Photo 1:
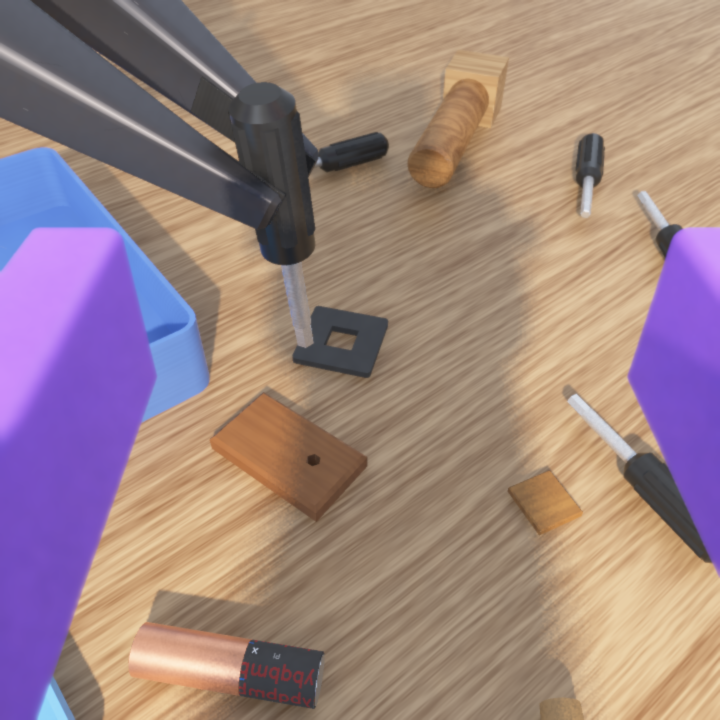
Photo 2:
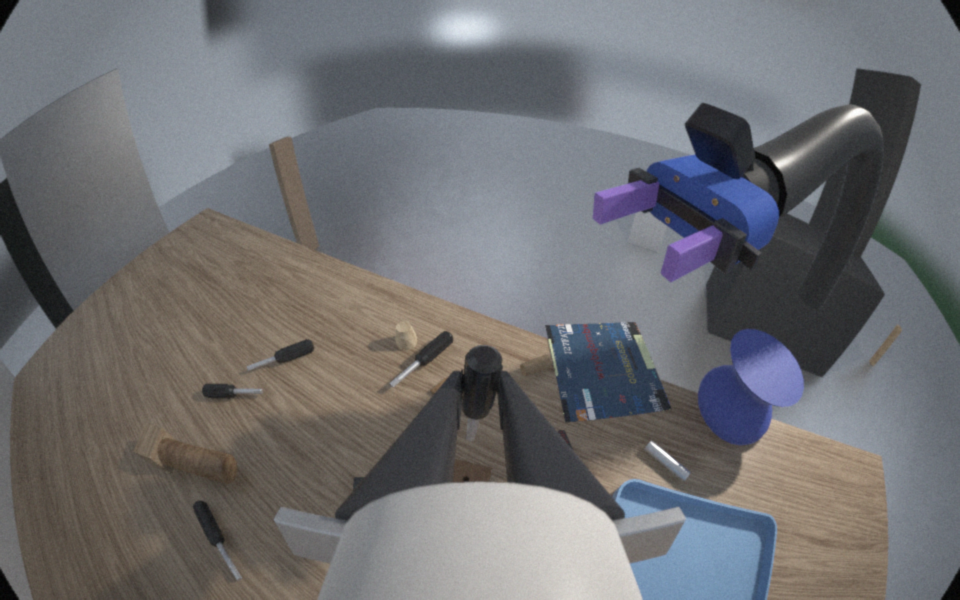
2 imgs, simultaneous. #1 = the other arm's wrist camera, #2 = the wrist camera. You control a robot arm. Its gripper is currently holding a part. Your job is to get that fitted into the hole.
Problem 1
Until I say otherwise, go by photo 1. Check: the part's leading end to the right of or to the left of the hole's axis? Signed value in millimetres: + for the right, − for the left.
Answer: +0.5
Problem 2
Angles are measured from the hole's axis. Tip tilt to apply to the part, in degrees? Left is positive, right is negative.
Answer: +4°
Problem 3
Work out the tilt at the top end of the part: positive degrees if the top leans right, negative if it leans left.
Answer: -4°
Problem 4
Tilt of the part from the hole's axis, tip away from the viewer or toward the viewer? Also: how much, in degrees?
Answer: Away, 4 degrees
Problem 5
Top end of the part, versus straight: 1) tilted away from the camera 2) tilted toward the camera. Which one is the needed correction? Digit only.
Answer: 1
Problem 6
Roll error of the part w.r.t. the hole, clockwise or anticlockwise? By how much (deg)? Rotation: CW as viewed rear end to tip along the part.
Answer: Anticlockwise, 15 degrees
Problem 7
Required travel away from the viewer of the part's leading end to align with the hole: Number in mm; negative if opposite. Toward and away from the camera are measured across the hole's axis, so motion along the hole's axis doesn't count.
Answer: +6.5
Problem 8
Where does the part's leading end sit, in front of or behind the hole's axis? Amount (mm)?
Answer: In front, 6.5 mm
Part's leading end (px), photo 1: (305, 341)
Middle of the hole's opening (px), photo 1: (313, 460)
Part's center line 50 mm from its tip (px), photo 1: (284, 228)
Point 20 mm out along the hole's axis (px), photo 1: (311, 431)
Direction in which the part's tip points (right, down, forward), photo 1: [0.06, 0.62, 0.78]
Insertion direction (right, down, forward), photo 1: [0.00, 0.68, 0.73]
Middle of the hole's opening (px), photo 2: (466, 479)
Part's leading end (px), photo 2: (470, 437)
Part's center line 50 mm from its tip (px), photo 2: (477, 400)
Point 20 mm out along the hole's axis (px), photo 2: (465, 471)
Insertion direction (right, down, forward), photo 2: [0.00, 0.75, 0.67]
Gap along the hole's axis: 79.0 mm
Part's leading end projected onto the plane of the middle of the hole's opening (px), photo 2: (472, 475)
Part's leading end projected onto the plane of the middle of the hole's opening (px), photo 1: (315, 472)
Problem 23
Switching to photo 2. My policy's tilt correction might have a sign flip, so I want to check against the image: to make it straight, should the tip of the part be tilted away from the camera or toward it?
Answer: The tip should be tilted toward the camera.
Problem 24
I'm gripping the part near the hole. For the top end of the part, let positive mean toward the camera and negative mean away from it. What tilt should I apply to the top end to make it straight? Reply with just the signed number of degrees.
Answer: -2
